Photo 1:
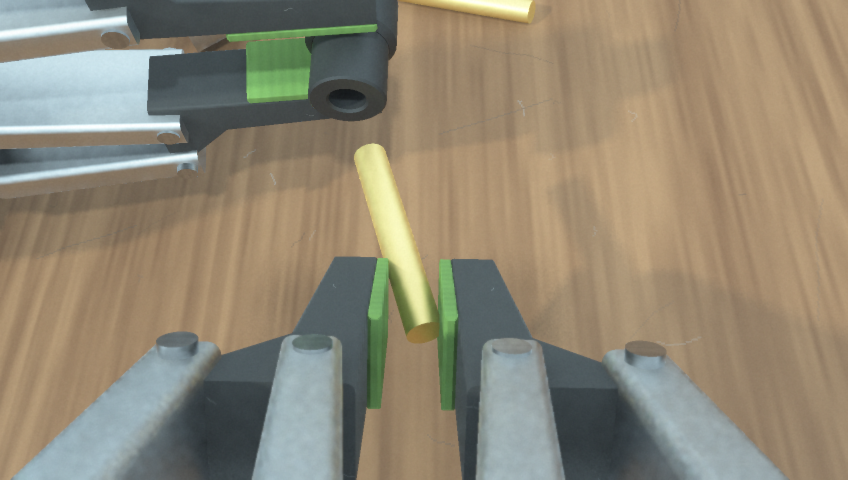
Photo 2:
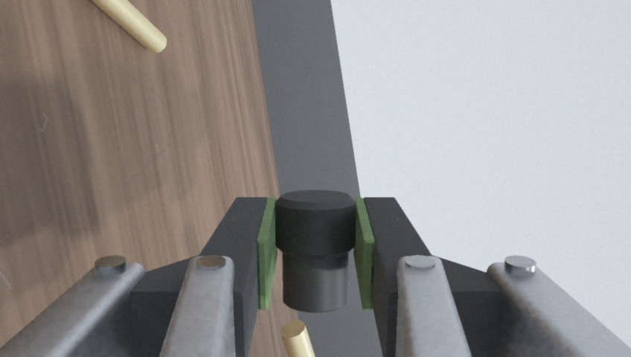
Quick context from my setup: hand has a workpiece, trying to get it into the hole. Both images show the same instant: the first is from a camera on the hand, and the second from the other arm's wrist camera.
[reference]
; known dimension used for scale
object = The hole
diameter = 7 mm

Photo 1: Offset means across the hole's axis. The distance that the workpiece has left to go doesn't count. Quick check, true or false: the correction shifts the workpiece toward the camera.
True
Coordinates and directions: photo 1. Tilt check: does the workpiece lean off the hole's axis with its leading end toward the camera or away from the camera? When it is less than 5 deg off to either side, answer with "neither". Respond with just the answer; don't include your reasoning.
away
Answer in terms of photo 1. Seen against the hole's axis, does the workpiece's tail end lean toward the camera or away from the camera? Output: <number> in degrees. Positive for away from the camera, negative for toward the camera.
-15
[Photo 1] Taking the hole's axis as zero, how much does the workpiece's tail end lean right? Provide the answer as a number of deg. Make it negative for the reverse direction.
+14
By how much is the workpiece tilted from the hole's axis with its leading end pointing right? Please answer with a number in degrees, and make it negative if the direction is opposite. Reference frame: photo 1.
-14
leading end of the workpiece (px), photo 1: (369, 155)
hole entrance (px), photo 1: (347, 101)
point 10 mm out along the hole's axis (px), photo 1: (344, 147)
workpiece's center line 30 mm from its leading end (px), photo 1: (409, 283)
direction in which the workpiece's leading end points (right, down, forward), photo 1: [-0.26, -0.77, 0.59]
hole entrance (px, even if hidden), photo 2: (315, 301)
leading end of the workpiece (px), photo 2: (292, 328)
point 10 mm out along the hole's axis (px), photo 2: (315, 343)
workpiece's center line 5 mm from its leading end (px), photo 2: (297, 345)
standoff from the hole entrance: 8.4 mm
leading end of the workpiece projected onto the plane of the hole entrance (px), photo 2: (292, 294)
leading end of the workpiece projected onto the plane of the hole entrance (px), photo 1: (371, 117)
